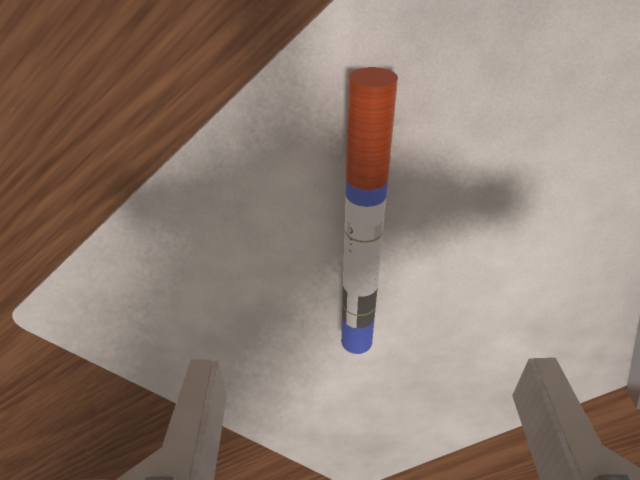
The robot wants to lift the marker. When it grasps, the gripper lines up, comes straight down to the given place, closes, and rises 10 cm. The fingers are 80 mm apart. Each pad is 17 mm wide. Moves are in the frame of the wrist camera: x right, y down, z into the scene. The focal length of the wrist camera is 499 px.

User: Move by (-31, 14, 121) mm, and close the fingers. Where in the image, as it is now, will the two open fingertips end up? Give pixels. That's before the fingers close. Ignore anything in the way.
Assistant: (207, 340) and (363, 340)

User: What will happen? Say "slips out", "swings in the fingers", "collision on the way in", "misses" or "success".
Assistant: collision on the way in

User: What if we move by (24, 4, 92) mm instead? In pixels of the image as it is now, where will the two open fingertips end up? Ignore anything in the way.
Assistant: (315, 330) and (491, 330)

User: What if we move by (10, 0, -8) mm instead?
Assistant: (255, 387) and (570, 385)

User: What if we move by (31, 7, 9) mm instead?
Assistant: (335, 393) and (613, 392)

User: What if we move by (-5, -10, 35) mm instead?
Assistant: (228, 319) and (464, 318)
